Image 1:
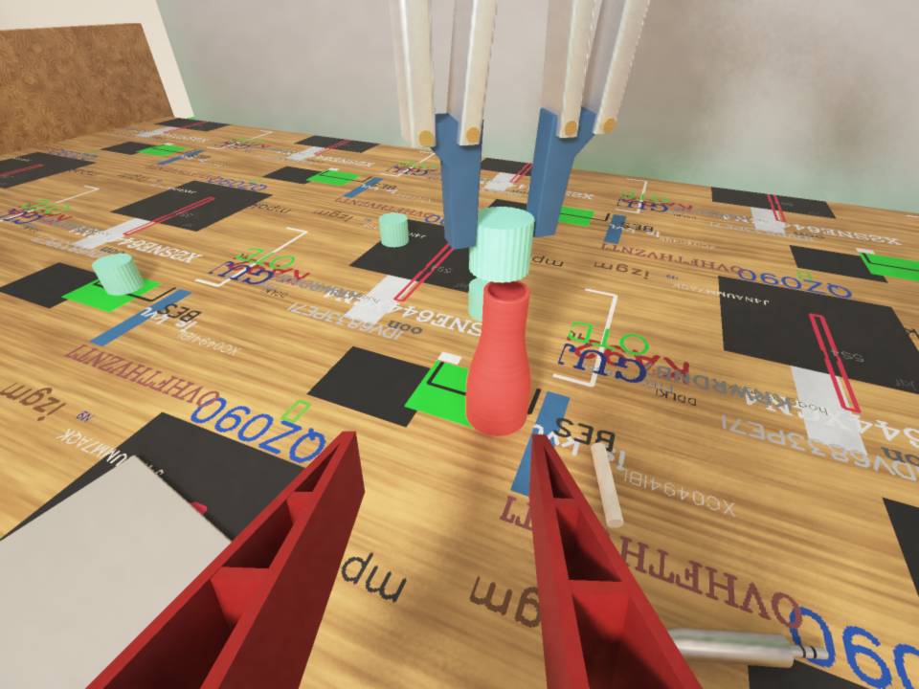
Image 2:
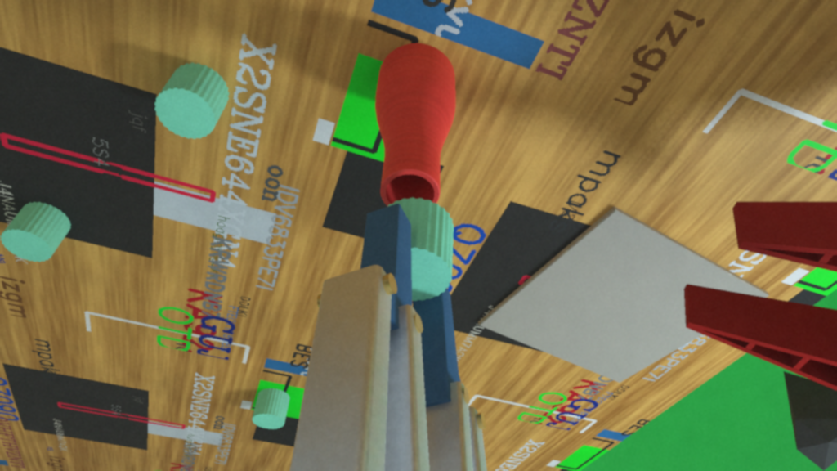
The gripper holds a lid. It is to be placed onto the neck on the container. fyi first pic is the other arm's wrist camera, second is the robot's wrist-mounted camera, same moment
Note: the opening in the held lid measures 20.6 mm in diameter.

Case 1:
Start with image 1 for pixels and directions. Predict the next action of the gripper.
Tilt the lid's back end 2 deg to the near side, pivoting on its leading end. Shift the lid 3.9 mm right and 2.6 mm to the far side. Then push it straight on.
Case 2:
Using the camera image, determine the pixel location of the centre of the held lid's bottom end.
x=499, y=268
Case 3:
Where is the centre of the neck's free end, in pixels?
x=506, y=289
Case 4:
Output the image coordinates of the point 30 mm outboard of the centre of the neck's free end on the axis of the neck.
x=512, y=223
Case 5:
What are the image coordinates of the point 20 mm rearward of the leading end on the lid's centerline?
x=502, y=220
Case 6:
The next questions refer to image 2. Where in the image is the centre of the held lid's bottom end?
x=415, y=226
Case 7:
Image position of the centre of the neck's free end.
x=410, y=193
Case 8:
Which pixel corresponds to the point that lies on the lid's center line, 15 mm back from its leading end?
x=412, y=259
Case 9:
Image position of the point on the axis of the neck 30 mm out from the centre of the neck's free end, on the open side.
x=406, y=259
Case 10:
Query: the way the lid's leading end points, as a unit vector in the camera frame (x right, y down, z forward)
[0.07, -0.71, 0.70]
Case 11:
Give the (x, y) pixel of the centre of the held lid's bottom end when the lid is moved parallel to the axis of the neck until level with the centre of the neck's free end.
x=416, y=202
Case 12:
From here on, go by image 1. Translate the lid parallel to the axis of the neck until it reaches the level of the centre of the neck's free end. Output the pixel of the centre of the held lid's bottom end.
x=497, y=292
